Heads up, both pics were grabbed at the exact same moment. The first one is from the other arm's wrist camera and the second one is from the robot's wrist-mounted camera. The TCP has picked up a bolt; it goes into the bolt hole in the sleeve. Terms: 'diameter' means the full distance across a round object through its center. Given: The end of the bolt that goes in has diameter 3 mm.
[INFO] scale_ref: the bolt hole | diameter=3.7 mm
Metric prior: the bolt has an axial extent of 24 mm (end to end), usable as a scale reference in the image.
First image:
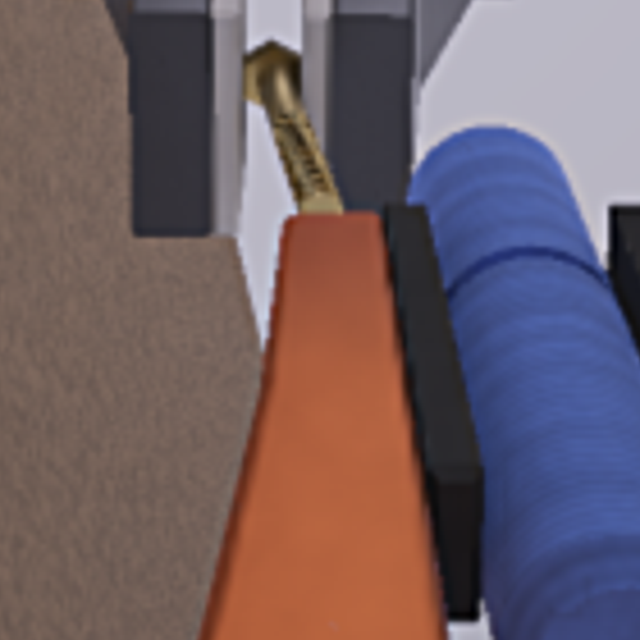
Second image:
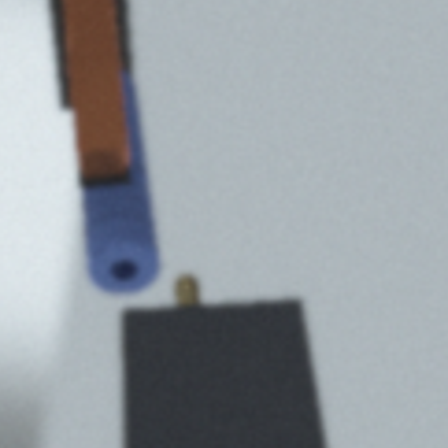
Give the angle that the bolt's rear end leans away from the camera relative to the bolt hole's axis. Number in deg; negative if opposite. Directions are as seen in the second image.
-7.4
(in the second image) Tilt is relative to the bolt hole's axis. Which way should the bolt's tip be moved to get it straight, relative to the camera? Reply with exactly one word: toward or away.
toward
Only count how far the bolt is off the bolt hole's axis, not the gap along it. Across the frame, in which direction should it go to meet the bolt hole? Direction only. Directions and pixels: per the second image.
left
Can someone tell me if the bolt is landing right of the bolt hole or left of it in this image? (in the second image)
It's landing right of it.
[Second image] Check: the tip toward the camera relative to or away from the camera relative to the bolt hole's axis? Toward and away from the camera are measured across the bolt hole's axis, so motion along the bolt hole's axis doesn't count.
toward
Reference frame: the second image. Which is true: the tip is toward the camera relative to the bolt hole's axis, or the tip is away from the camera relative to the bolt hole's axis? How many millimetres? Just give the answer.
toward, 9 mm
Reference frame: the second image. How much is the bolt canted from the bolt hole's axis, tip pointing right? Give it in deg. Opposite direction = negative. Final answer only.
2.3
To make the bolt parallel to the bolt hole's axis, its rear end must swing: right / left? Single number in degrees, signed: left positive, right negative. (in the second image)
-2.3
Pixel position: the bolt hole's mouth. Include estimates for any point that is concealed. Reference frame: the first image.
[488, 199]
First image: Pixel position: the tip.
[321, 213]
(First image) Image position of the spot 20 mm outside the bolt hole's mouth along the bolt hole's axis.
[452, 76]
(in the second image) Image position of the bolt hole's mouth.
[124, 270]
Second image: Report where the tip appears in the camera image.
[186, 283]
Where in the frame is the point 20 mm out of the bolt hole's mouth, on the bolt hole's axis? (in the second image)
[135, 383]
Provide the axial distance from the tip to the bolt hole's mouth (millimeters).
13 mm
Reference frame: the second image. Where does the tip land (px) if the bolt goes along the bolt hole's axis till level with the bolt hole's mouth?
[175, 211]
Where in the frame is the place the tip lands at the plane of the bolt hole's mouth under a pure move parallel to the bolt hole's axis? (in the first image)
[329, 309]
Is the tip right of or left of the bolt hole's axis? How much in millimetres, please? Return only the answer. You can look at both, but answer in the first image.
left, 10 mm
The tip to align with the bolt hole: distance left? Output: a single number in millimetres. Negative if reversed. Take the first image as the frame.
-10
